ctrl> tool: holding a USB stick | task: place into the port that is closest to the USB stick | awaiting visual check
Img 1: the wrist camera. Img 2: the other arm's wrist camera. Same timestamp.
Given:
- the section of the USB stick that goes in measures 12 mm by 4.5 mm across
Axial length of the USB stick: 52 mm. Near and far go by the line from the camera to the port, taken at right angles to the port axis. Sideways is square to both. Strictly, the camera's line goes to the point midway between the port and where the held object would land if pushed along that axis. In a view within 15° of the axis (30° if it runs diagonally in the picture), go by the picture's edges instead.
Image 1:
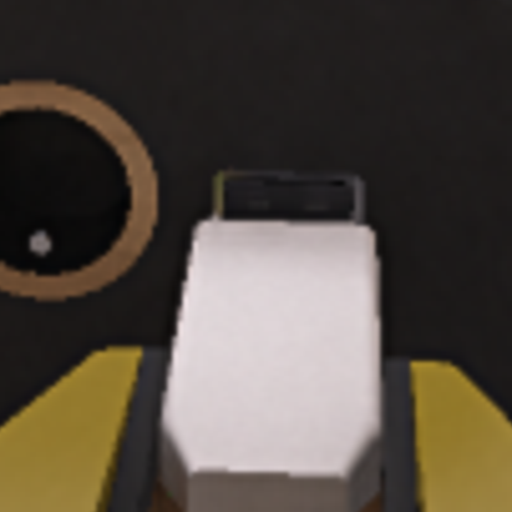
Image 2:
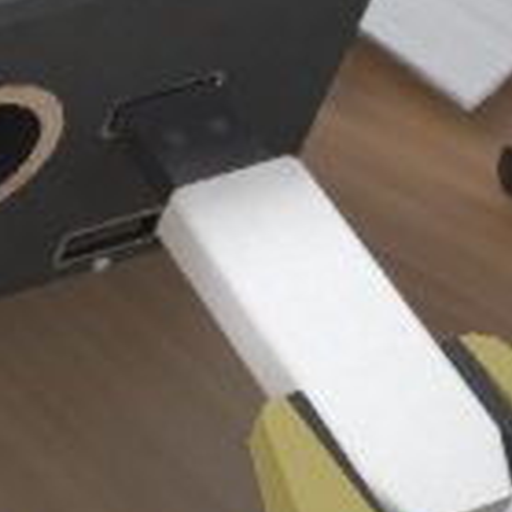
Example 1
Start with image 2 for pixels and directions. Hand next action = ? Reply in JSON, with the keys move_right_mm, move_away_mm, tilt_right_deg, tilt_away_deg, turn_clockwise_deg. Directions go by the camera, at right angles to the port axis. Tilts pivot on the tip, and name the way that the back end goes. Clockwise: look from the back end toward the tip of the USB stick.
{"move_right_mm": -0.1, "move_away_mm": 0.1, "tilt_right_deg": 0, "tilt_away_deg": 0, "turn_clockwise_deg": 0}
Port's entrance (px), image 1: [288, 203]
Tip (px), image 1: [288, 203]
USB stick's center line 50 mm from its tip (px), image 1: [268, 487]
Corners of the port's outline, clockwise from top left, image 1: [223, 177], [354, 182], [352, 229], [222, 224]
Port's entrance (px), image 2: [162, 104]
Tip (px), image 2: [163, 105]
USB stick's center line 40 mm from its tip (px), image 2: [384, 416]
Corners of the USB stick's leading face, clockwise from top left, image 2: [120, 105], [215, 78], [205, 104], [110, 131]
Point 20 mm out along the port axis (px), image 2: [265, 251]
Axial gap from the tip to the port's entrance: 0.2 mm
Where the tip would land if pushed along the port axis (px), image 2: [162, 103]
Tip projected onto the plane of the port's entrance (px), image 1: [288, 202]
